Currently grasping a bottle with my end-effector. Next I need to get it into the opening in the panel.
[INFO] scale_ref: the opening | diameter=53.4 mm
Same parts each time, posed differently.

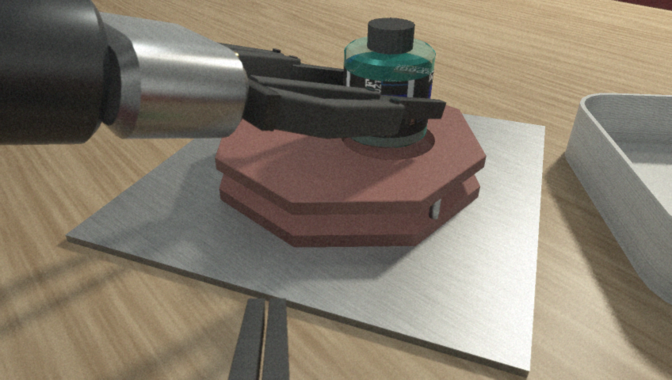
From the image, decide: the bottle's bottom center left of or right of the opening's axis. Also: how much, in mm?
left, 2 mm

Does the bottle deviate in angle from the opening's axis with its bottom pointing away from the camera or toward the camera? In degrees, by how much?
0 degrees

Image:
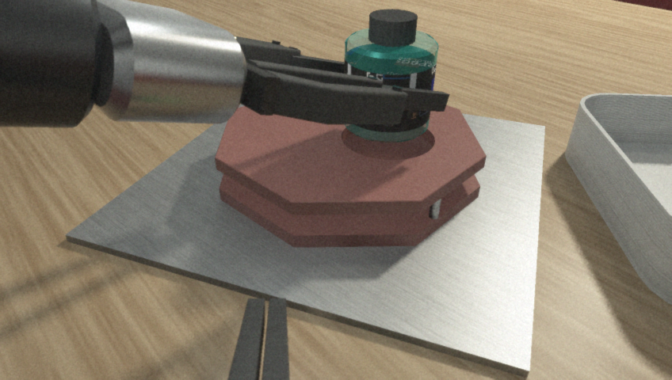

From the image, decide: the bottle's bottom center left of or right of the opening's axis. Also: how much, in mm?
left, 2 mm

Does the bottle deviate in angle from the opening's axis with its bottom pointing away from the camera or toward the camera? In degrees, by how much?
away, 1 degree

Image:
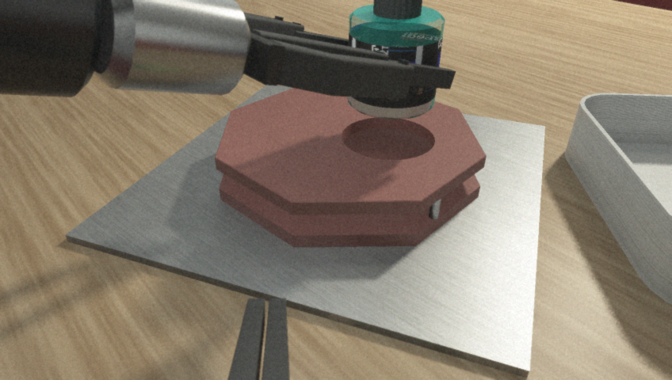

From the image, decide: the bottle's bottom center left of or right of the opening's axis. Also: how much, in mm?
0 mm

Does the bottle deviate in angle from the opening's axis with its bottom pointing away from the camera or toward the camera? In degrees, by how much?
0 degrees
